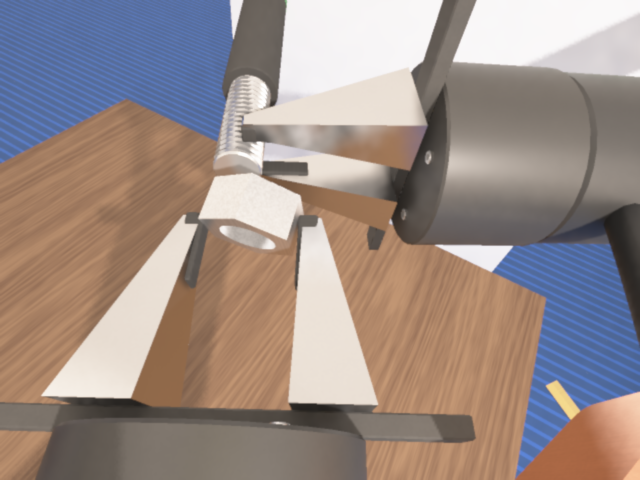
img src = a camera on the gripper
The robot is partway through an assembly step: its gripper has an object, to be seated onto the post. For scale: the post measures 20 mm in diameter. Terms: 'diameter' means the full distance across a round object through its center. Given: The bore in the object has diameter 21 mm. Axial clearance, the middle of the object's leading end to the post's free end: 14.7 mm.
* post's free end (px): (237, 170)
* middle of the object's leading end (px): (262, 197)
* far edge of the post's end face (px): (235, 185)
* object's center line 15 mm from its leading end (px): (249, 233)
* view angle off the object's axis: 68.4 degrees
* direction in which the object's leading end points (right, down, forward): [0.26, -0.92, 0.31]
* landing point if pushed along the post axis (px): (265, 169)
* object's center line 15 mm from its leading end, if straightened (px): (258, 229)
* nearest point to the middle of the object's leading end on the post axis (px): (232, 198)
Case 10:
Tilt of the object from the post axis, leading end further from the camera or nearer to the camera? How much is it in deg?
nearer, 19.2 degrees
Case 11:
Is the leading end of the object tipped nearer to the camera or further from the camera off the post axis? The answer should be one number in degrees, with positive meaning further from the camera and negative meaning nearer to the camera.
-19.2
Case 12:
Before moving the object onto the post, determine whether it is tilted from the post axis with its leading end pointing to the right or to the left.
right
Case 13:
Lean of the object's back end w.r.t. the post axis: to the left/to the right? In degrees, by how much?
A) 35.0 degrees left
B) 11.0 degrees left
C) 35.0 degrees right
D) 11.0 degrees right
B
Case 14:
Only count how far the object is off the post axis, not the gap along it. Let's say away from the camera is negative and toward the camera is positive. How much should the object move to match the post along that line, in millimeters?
-3.5 mm
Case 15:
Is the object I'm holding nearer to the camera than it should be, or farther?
It's nearer than it should be.
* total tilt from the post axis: 22.0 degrees
